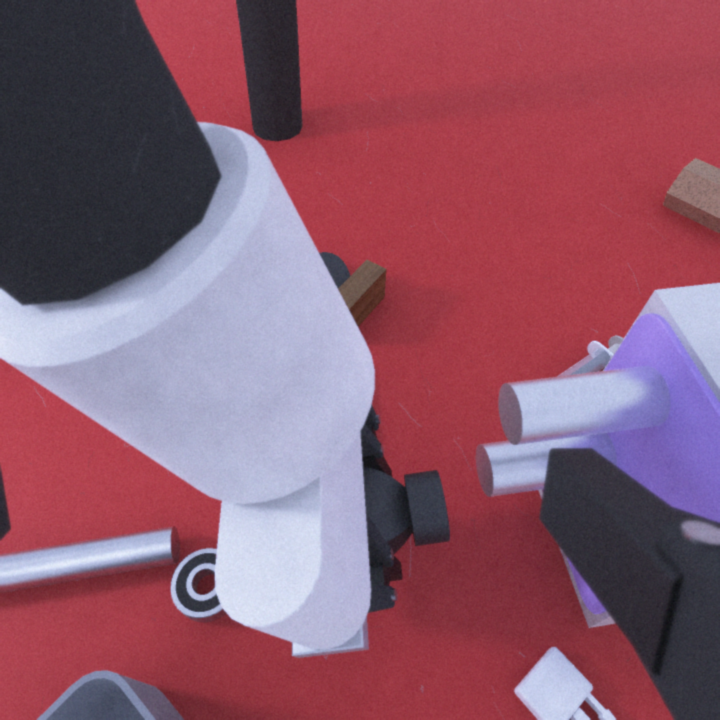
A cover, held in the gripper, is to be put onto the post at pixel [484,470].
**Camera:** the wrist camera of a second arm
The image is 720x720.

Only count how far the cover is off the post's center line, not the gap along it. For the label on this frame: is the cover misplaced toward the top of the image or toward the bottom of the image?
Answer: Bottom
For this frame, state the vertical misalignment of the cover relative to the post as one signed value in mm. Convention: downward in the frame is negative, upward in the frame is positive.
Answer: -12 mm
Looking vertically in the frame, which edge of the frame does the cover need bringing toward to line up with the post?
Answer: The top edge
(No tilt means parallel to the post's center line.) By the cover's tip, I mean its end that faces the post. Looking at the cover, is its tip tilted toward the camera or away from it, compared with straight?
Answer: toward
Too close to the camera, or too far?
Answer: Too far.
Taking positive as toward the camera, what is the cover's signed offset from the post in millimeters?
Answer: -28 mm
